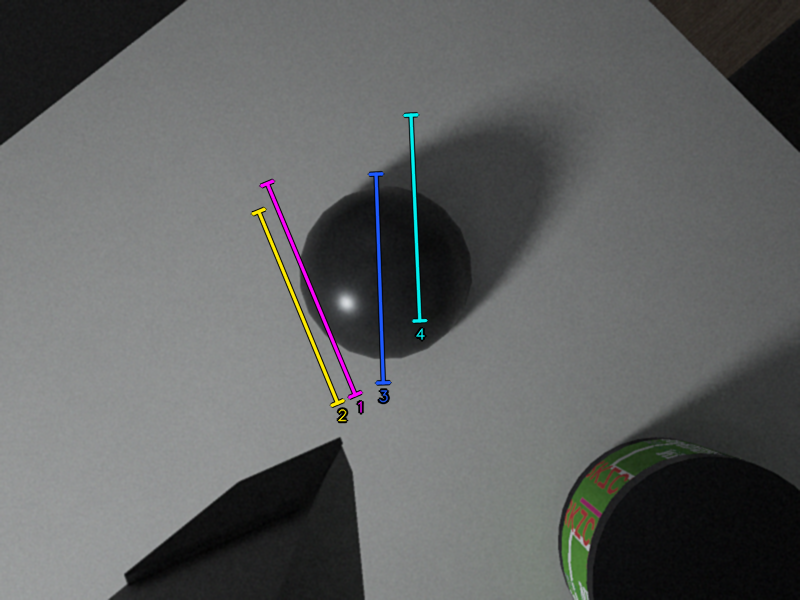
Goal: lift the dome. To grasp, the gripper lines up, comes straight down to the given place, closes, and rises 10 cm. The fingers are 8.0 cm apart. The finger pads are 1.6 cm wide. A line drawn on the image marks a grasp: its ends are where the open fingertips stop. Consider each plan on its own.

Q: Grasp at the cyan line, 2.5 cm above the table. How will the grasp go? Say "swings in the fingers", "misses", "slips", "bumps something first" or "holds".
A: bumps something first

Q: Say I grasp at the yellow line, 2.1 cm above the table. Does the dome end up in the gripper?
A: No

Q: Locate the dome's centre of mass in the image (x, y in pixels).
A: (384, 268)
